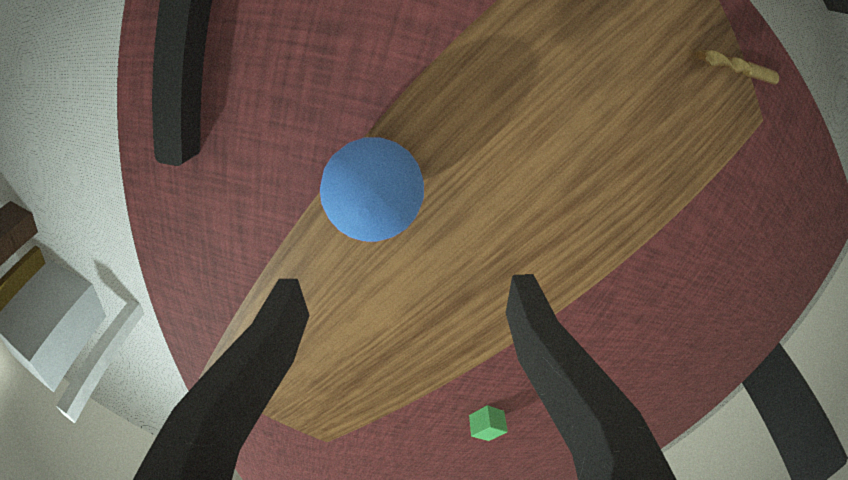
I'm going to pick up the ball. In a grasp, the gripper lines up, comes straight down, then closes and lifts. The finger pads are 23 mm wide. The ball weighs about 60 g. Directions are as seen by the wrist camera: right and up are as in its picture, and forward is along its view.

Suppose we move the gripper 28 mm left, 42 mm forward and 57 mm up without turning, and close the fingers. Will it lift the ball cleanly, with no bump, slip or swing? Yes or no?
Yes

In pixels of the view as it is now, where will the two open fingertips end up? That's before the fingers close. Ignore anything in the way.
[285, 186] and [438, 179]

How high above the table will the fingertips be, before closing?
25 mm
